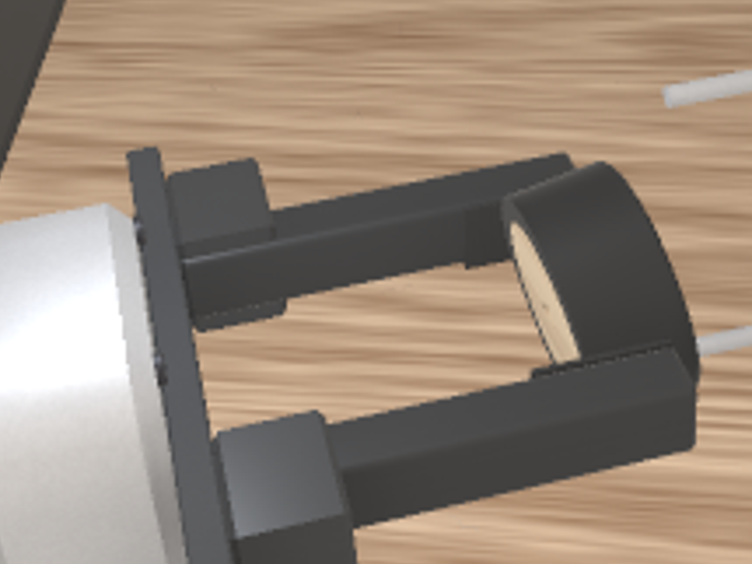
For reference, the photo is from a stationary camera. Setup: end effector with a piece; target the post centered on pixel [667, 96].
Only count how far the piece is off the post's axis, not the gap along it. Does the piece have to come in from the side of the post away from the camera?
Yes
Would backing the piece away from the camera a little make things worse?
Yes
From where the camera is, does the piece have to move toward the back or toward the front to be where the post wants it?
front
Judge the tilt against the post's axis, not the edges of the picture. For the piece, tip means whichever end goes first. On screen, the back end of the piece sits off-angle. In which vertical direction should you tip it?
Up
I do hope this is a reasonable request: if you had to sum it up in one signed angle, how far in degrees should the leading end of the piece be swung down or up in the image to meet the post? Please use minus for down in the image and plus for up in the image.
-10°
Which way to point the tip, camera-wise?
Away from the camera.
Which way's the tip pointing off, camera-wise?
Toward the camera.
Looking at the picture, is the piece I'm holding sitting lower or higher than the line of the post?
lower
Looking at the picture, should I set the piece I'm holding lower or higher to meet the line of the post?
higher
